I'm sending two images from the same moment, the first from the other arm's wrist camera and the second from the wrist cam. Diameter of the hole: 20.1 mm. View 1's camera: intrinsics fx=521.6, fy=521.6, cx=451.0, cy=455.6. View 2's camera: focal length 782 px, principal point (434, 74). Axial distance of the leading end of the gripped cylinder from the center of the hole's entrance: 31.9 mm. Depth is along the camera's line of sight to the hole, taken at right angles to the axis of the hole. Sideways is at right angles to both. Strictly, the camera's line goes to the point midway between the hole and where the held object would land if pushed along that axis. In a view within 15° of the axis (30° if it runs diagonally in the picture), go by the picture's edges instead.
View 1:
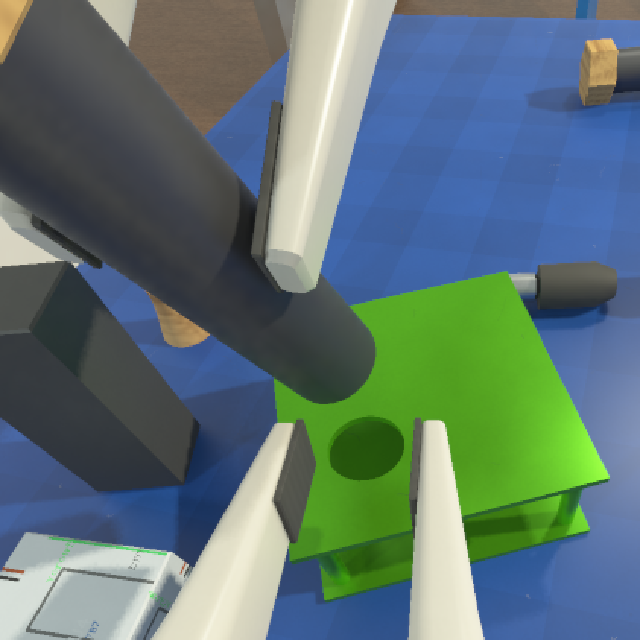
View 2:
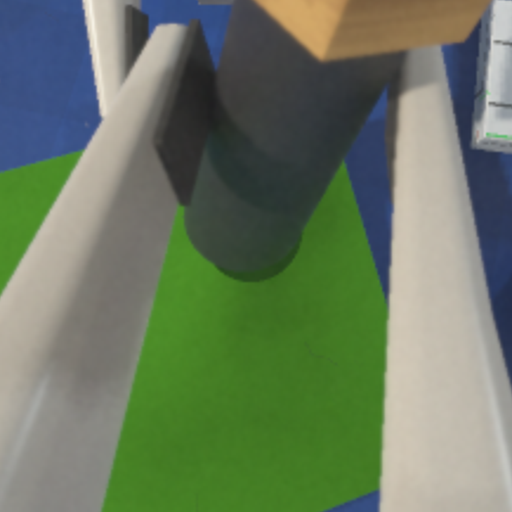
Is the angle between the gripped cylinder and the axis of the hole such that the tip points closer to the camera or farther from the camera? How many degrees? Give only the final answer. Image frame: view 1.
Farther, 12°
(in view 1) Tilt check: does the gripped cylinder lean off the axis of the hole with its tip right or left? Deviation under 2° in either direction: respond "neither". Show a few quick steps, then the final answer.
Tip at (335, 362)
50 mm back along its center line: (134, 182)
If it were straight, that would be at (236, 88)
The difference has a component of 125.8 px left
At about 8.5 px/mm, that's 125.8 / 8.5 = 14.8 mm
Its top leans asin(14.8 / 50) = 17° that way, so its tip points right
Answer: Right
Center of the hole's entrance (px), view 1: (366, 447)
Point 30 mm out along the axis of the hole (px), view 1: (337, 367)
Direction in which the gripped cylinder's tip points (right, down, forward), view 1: [0.26, 0.26, 0.93]
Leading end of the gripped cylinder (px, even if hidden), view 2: (243, 217)
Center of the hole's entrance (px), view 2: (253, 231)
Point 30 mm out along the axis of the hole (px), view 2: (244, 220)
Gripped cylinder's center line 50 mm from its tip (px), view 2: (308, 55)
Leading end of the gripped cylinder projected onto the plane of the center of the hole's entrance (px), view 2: (252, 230)
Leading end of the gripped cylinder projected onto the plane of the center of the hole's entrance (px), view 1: (366, 447)
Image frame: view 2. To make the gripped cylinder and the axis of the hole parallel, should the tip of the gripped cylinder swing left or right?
Right
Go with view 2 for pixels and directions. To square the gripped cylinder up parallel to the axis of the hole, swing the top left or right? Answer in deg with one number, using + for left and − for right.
+11
